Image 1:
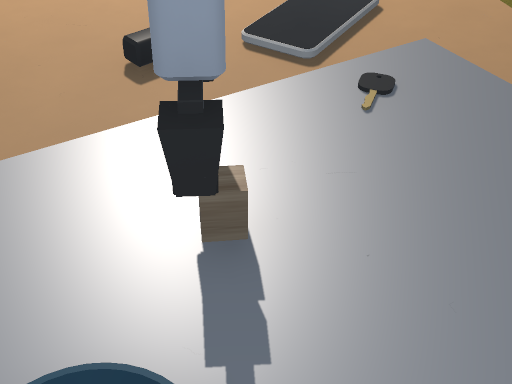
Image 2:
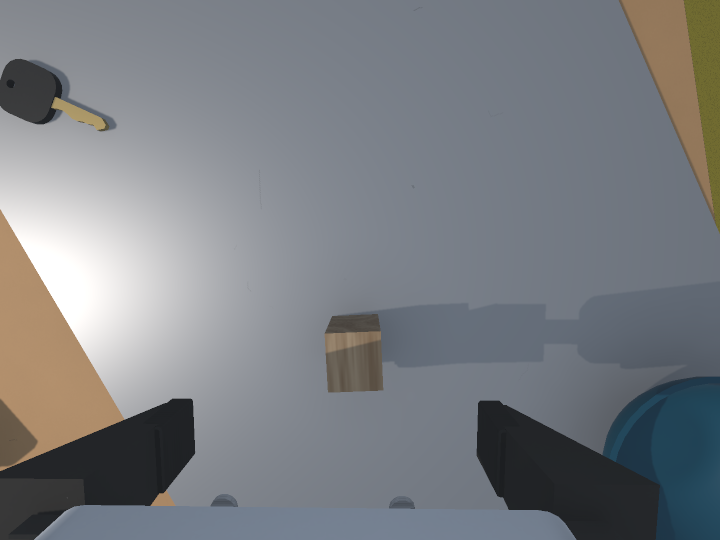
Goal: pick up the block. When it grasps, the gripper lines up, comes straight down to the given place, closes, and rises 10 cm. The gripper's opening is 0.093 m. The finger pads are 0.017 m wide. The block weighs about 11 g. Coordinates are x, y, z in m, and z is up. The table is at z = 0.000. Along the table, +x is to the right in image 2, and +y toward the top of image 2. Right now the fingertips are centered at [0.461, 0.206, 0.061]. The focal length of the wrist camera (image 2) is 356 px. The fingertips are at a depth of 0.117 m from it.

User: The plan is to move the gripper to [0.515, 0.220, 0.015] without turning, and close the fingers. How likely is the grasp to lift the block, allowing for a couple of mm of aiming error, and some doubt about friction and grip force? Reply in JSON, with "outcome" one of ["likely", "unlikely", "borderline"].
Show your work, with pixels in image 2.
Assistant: Open fingertips: [358, 346] and [565, 347]
Their height above the table: 0.015 m
Way in: a finger hits the block at [340, 379].
Answer: {"outcome": "unlikely"}
